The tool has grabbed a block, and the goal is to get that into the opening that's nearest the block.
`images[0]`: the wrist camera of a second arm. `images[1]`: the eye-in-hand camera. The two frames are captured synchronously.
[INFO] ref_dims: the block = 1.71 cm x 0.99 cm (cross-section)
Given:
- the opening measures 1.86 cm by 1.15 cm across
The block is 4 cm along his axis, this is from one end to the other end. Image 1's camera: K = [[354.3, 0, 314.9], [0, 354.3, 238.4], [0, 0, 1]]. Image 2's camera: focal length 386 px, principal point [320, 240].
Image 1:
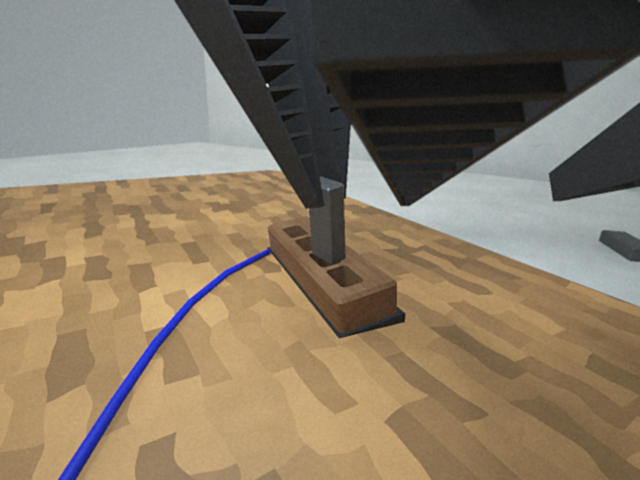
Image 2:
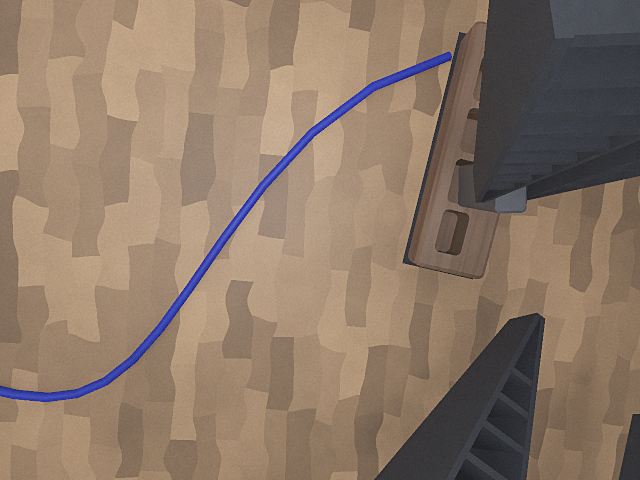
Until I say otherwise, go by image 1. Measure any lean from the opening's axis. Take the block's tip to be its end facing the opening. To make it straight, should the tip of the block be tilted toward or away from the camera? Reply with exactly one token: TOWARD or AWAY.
TOWARD
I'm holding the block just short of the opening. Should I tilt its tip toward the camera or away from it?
Toward the camera.
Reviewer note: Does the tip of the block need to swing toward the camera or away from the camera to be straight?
The tip needs to swing 4° toward the camera.
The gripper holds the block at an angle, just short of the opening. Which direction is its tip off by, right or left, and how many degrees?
Left, 2 degrees
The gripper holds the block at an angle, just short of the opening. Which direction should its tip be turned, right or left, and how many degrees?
Right, 2 degrees
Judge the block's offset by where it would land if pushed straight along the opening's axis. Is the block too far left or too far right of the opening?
right
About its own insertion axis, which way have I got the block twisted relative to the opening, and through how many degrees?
Counterclockwise, through 15 degrees.
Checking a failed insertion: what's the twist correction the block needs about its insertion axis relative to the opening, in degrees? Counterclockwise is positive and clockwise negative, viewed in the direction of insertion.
-15°
